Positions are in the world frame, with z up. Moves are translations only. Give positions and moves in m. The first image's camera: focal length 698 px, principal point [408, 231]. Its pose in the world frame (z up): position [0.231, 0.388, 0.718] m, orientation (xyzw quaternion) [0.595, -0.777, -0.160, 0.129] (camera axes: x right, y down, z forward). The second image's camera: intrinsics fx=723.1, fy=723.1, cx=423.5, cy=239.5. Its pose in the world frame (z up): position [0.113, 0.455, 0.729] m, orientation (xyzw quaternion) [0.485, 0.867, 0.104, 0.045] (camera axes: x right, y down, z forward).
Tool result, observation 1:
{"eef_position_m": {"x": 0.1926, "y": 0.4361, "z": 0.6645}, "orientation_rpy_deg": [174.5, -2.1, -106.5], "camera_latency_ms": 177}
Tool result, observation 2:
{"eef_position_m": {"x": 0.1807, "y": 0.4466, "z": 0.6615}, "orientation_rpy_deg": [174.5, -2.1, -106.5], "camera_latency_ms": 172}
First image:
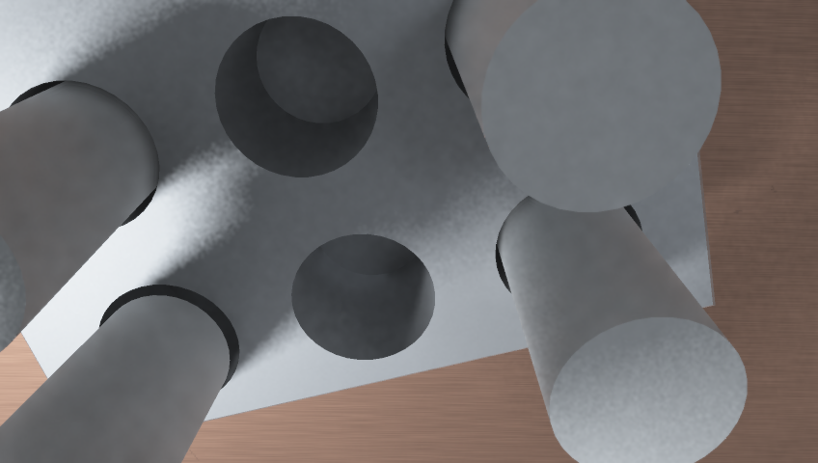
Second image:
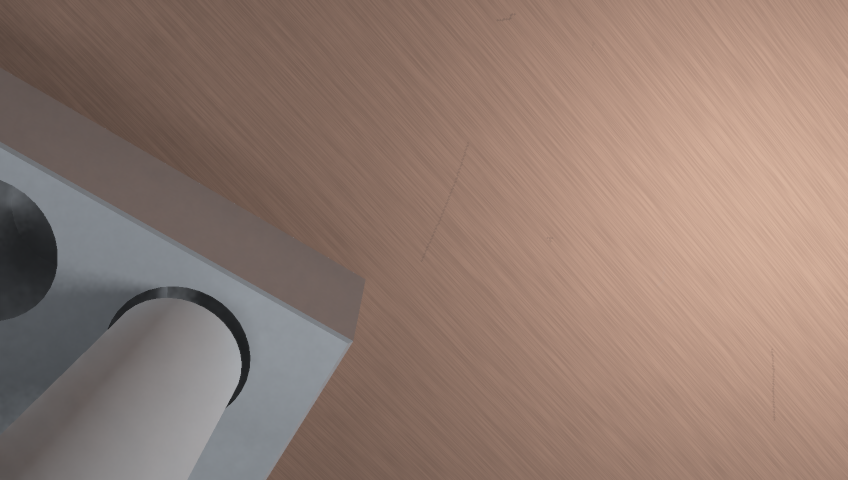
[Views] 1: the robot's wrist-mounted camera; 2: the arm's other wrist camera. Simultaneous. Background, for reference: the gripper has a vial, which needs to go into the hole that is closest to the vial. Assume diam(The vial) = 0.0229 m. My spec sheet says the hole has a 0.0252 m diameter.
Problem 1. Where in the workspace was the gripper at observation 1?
{"x": 0.1926, "y": 0.4361, "z": 0.6645}
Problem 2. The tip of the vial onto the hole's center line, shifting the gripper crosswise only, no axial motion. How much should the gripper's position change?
{"x": 0.0004, "y": -0.0001, "z": 0.0000}
